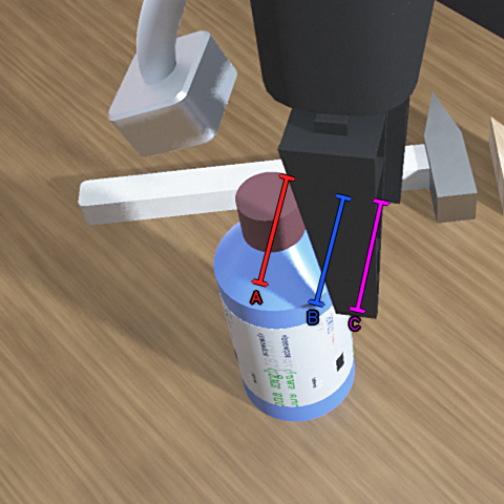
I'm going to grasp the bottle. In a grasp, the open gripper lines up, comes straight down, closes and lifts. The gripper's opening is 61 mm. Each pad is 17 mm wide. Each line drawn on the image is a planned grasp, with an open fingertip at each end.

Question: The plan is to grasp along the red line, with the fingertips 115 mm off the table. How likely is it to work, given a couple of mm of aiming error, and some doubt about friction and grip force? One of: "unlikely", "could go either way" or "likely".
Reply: likely
